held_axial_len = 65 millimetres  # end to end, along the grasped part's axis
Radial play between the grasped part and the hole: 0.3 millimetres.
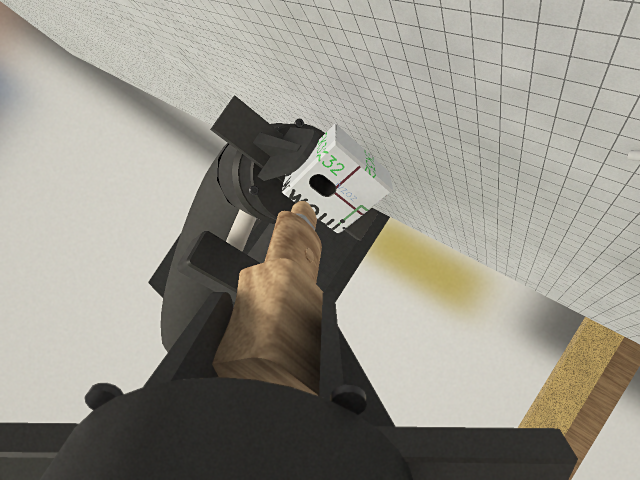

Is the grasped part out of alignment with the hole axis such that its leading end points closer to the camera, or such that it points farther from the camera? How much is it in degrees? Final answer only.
Closer, 6 degrees

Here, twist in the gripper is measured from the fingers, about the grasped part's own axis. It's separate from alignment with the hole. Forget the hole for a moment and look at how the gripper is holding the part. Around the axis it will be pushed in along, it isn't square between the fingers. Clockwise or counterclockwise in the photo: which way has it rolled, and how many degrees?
counterclockwise, 29 degrees

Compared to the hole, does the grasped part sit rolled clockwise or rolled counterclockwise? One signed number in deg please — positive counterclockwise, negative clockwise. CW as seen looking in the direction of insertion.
-18

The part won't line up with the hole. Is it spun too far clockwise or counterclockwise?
It's spun 18° too far clockwise.

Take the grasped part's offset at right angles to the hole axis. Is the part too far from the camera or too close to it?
Too close to the camera, by 2.2 mm.

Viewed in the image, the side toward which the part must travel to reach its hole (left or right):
Right

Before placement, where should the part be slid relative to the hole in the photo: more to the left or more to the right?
It should be slid more to the right.

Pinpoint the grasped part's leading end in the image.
(305, 209)

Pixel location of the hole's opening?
(322, 185)

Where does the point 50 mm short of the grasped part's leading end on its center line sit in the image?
(278, 331)

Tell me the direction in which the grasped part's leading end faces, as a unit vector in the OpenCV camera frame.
[0.12, -0.73, 0.68]

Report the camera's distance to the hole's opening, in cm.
15.4 cm

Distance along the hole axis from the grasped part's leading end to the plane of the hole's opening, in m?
0.0202 m

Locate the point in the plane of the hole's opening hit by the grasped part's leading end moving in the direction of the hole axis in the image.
(308, 179)

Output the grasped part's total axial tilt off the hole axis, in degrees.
8 degrees
